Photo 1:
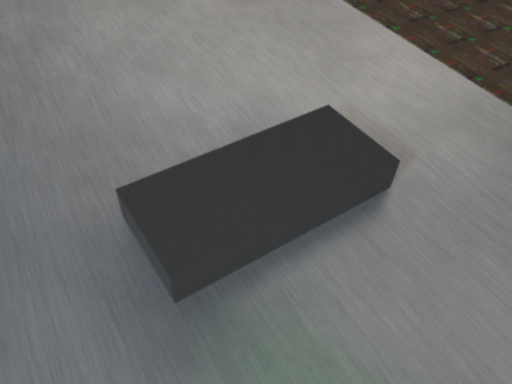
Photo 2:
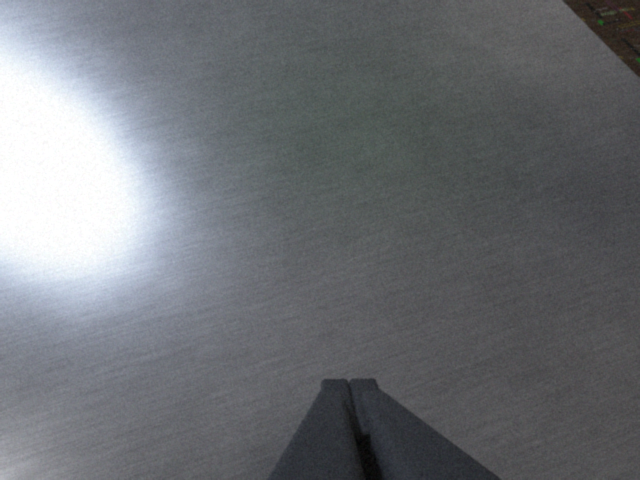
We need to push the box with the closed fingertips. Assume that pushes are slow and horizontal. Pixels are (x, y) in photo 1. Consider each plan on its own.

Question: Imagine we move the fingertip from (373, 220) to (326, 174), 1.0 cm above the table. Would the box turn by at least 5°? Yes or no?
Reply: Yes

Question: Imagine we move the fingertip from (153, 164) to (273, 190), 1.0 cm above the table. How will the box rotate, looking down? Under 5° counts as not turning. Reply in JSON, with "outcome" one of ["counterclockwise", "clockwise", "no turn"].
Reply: {"outcome": "counterclockwise"}

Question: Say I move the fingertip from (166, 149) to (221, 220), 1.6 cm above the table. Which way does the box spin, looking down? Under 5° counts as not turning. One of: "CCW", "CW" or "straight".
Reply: CCW
